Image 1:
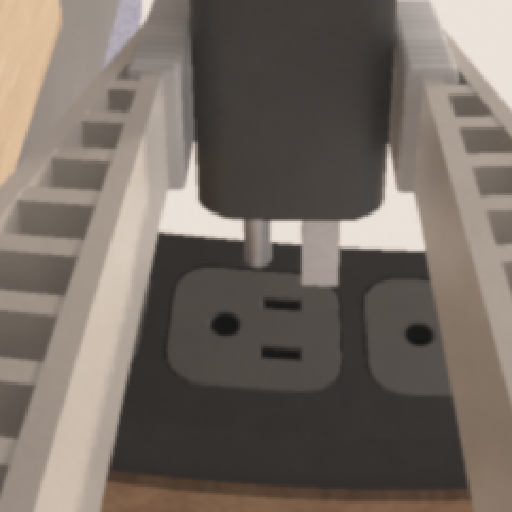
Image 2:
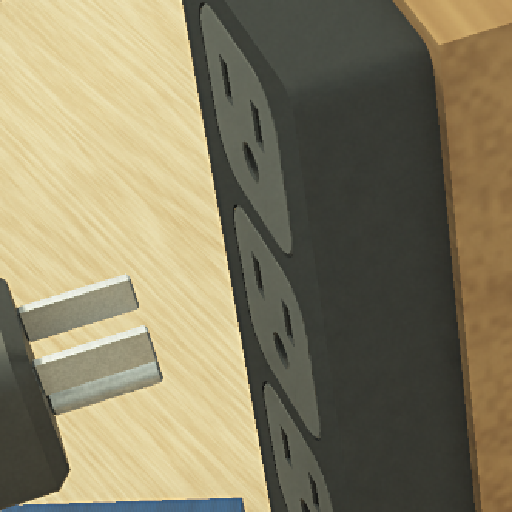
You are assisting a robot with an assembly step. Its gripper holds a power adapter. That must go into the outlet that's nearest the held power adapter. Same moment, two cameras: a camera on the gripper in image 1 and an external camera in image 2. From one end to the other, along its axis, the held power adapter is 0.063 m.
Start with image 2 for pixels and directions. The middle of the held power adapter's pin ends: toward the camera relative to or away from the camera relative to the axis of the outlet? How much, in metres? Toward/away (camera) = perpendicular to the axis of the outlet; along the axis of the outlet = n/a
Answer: toward, 0.0034 m
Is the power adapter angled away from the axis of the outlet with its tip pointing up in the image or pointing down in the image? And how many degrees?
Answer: down, 1 degree
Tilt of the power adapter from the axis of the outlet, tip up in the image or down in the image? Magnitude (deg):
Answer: down, 1 degree
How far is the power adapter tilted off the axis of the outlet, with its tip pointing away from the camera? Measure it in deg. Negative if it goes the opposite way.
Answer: -8
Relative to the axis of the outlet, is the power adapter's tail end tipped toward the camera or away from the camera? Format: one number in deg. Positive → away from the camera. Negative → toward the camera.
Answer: +8
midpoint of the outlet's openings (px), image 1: (254,326)
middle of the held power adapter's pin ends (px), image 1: (290,261)
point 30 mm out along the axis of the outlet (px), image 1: (266,221)
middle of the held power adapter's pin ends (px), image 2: (151,340)
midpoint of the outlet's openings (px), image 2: (276,323)
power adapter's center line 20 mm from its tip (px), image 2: (23,380)
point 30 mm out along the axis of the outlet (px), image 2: (94,385)
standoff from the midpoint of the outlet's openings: 0.0201 m
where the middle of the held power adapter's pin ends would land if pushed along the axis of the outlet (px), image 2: (272,299)
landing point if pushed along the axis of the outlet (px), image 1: (280,328)
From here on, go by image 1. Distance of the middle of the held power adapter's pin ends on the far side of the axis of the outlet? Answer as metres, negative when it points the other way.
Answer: +0.0003
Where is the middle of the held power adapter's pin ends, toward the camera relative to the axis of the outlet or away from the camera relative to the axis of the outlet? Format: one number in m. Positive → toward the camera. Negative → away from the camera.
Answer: -0.0003
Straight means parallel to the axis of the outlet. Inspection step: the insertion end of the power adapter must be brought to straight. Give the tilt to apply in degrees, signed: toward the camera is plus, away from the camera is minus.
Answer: -7°
